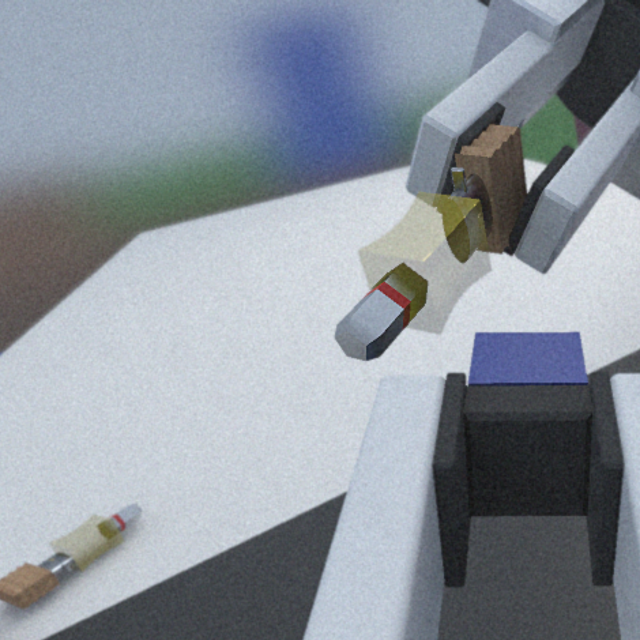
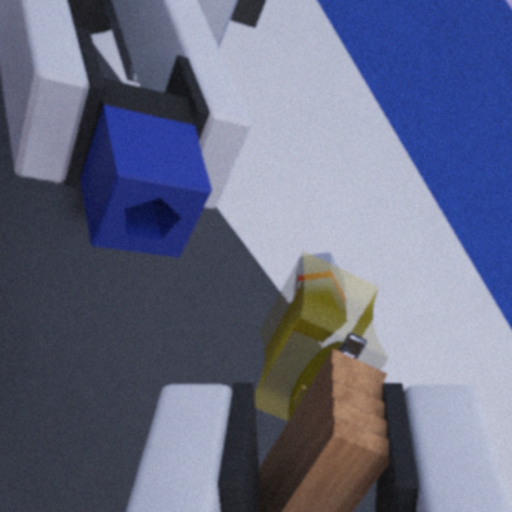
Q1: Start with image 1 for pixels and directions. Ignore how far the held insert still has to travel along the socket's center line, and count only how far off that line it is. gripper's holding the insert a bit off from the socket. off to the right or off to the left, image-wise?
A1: to the left
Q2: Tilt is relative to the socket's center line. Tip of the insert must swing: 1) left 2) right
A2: 2
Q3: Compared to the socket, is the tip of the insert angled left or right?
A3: Left.
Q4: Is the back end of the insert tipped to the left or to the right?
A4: right
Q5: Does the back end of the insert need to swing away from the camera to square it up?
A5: Yes
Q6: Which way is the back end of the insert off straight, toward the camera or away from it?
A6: Toward the camera, by 22.5°.
